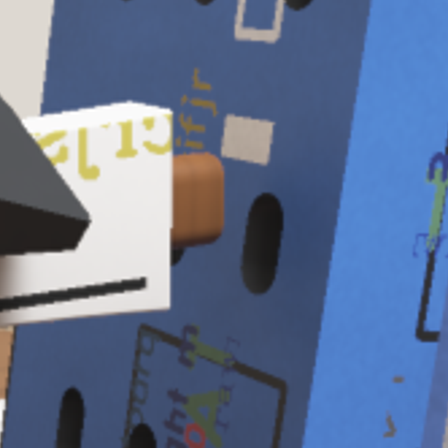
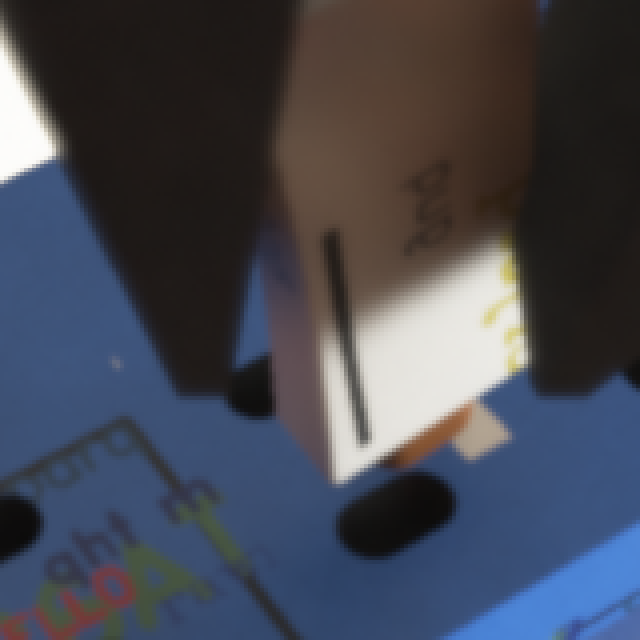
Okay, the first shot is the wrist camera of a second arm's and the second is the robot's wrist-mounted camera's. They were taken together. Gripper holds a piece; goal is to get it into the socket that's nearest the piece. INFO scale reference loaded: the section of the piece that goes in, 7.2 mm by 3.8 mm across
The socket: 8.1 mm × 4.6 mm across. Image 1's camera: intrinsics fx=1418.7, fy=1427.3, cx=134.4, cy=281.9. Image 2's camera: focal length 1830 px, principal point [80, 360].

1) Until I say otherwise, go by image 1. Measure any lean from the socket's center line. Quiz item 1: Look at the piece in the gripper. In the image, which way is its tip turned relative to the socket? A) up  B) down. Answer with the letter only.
A
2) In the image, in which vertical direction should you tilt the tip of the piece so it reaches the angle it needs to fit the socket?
Down
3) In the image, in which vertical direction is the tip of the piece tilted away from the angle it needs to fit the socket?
Up
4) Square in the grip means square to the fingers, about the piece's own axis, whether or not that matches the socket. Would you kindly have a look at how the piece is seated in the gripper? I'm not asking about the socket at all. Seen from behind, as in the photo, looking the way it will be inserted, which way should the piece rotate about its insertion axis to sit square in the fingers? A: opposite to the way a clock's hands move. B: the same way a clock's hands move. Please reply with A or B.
B
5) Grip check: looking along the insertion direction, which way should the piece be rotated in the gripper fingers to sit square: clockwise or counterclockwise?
Clockwise
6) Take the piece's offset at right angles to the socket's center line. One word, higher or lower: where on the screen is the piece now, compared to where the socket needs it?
higher
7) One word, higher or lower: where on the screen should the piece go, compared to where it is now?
lower
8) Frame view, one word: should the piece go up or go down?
down
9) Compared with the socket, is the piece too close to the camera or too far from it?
Too far
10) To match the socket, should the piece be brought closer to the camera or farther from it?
Closer
